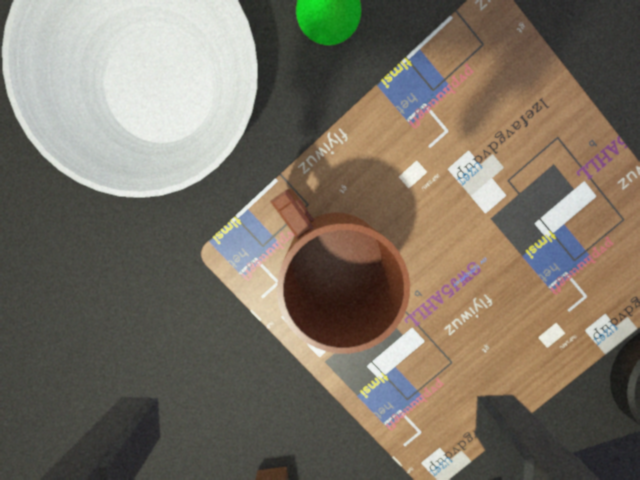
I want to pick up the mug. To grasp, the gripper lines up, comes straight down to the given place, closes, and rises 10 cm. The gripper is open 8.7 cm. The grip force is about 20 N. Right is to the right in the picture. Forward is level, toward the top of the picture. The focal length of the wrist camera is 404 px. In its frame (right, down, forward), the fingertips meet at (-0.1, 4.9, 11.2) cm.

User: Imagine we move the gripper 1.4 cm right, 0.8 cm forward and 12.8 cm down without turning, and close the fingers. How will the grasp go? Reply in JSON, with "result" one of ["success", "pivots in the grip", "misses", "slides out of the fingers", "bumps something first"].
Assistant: {"result": "success"}

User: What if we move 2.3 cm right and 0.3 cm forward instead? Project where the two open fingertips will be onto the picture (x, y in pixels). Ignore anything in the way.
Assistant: (242, 406) and (557, 404)

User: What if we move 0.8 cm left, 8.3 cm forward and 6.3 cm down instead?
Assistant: (188, 135) and (405, 134)

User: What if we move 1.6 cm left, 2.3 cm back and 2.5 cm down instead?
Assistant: (145, 436) and (397, 434)
